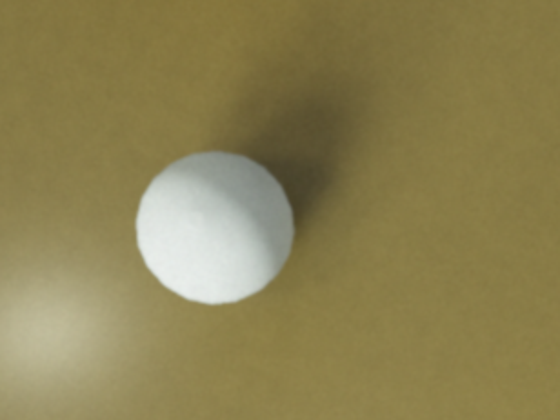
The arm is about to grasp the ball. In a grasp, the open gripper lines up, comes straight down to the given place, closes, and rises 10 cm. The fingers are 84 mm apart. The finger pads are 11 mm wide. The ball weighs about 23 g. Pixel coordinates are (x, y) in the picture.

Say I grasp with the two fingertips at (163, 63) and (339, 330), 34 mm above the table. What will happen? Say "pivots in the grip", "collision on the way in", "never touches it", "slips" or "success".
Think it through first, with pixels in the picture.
Way in: clear.
The fingers overlap it by 6 mm from their tips.
They meet a corner or a slope.
That's too steep for friction to hold.
Answer: slips
